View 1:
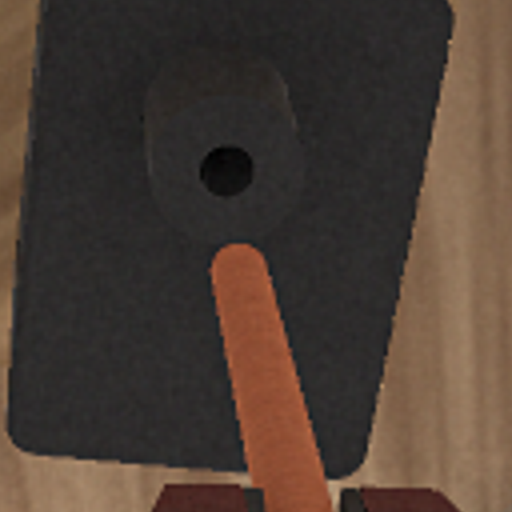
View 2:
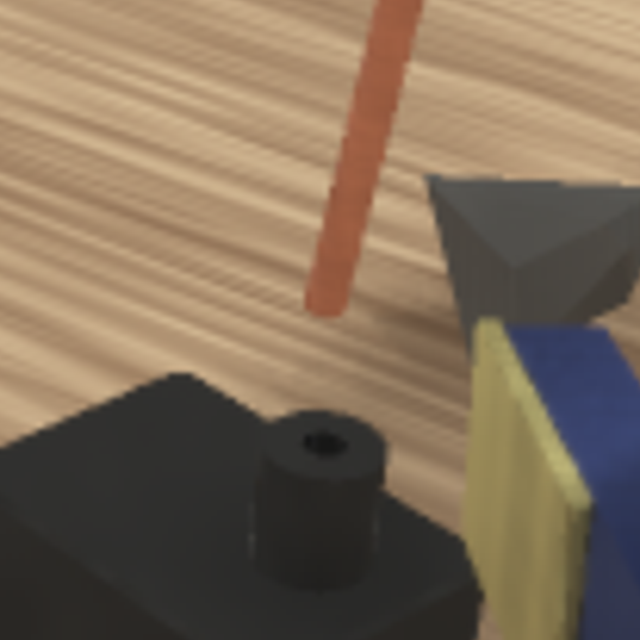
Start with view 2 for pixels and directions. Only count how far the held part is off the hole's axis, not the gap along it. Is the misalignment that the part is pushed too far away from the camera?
Yes
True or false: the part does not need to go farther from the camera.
True
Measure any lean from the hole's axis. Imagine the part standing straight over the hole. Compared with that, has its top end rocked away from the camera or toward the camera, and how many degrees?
Toward the camera, 3 degrees.
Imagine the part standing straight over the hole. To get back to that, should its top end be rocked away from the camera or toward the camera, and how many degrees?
Away from the camera, 3 degrees.
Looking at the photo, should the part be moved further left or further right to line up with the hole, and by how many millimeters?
Further right, 1.8 mm
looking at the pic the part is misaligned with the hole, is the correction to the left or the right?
to the right
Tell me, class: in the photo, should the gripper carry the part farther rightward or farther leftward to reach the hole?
It should carry it farther rightward.
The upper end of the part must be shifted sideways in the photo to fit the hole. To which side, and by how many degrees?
Left, 6°
